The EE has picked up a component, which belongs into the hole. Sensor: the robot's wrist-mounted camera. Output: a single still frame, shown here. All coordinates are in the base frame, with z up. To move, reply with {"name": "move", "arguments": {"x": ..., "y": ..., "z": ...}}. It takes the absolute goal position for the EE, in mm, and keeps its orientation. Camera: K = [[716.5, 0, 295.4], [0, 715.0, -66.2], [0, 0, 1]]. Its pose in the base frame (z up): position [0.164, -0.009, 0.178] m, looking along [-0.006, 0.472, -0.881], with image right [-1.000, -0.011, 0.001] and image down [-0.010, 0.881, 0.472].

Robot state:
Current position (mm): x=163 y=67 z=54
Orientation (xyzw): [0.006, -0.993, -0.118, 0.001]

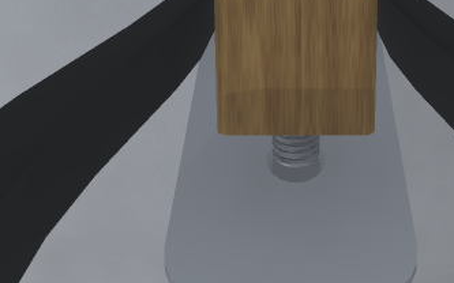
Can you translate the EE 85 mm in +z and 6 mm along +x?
{"name": "move", "arguments": {"x": 169, "y": 67, "z": 139}}
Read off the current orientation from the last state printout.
[0.006, -0.993, -0.118, 0.001]
